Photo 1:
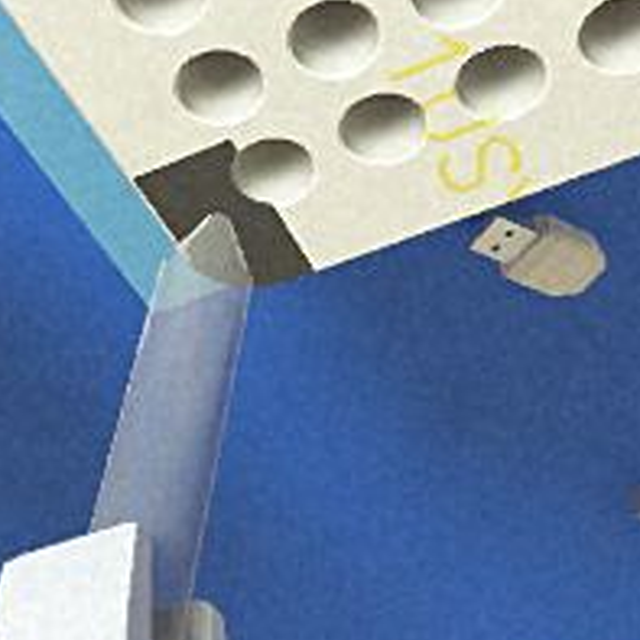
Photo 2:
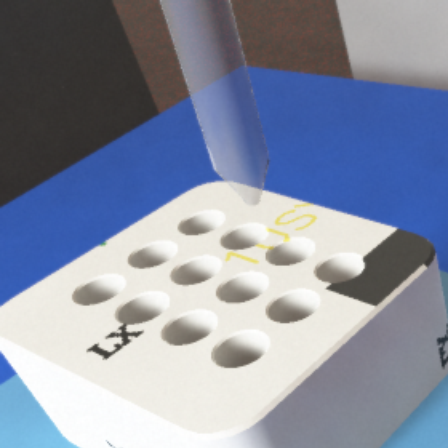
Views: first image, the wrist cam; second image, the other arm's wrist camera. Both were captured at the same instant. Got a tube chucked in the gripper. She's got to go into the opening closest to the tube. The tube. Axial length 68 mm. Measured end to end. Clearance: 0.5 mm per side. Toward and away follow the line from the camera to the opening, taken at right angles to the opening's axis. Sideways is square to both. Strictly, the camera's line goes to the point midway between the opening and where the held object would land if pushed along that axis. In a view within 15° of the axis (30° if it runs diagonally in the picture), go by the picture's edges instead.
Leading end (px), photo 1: [218, 221]
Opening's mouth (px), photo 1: [219, 88]
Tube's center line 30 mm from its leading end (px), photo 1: [164, 457]
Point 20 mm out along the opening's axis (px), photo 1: [221, 201]
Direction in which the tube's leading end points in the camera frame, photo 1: [0.20, -0.68, 0.70]
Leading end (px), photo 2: [252, 201]
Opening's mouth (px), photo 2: [293, 305]
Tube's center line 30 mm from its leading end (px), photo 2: [205, 34]
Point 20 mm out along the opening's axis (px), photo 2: [261, 218]
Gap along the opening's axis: 23.8 mm
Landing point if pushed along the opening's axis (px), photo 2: [291, 307]
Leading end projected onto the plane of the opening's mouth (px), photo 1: [216, 84]

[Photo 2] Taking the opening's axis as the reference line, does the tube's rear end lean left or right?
Right

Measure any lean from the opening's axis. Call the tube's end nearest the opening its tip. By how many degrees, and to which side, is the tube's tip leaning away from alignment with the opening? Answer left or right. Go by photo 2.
3.2 degrees, left

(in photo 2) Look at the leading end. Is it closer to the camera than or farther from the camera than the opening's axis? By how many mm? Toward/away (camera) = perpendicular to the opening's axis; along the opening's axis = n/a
Closer, 0.4 mm

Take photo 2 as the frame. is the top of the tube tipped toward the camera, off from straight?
yes

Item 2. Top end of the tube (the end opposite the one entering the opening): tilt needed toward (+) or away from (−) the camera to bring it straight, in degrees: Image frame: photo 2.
-9.3°
